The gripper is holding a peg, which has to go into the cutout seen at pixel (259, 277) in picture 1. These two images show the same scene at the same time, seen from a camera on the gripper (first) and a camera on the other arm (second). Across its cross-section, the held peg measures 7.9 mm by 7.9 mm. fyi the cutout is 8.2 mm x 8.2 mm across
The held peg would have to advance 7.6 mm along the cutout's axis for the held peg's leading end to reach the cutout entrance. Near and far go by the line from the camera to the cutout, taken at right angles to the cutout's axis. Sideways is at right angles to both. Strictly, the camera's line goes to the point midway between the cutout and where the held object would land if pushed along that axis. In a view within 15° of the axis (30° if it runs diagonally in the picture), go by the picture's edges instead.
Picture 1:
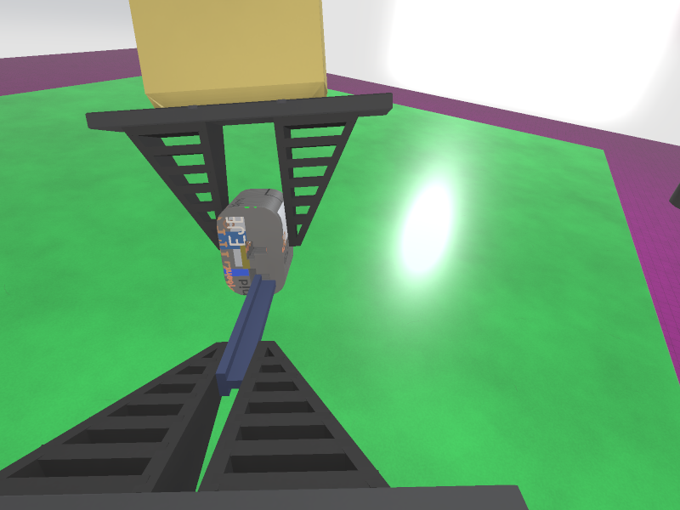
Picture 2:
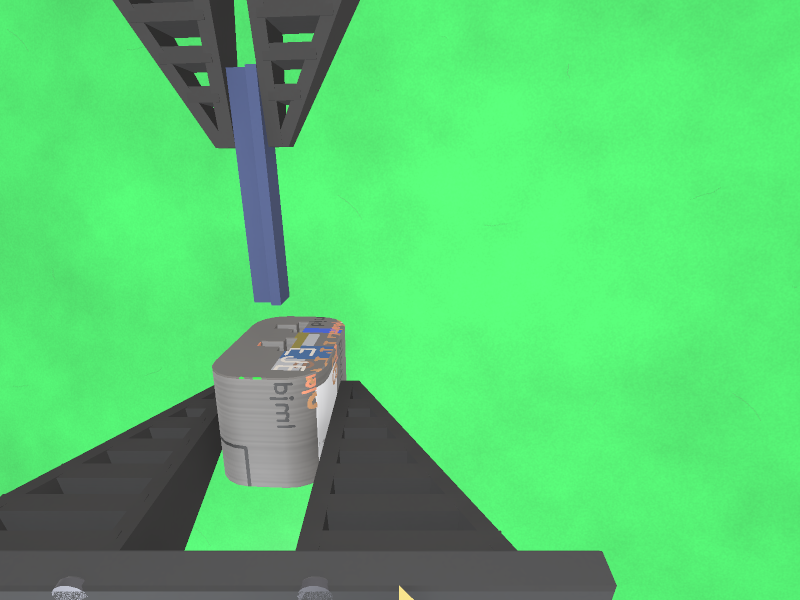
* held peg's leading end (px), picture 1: (265, 283)
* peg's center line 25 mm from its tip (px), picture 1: (254, 318)
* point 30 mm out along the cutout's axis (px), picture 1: (241, 318)
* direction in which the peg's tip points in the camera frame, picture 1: [-0.02, -0.42, 0.91]
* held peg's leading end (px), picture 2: (270, 301)
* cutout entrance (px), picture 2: (290, 326)
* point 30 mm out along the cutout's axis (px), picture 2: (282, 215)
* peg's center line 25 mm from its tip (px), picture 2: (260, 205)
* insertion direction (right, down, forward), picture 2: [-0.01, 0.96, 0.29]
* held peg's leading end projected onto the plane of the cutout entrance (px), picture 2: (273, 328)
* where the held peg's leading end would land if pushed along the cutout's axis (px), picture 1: (269, 274)

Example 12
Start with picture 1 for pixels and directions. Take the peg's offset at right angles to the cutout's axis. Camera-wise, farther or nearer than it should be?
Nearer

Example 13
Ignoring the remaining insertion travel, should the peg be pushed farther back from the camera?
Yes.

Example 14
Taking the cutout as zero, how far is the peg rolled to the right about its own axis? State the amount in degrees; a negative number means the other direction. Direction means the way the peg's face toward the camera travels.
0

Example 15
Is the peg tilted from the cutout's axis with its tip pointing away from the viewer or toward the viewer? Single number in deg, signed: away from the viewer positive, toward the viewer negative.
1

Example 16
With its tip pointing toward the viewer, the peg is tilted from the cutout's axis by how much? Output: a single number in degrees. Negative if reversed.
-1

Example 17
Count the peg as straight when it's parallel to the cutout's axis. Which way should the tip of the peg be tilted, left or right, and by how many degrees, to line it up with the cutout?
Right, 2 degrees

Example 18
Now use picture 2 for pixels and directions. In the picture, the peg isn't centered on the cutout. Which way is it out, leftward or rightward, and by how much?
Leftward, 4.6 mm

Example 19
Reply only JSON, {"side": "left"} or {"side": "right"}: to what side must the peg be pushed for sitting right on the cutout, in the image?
{"side": "right"}
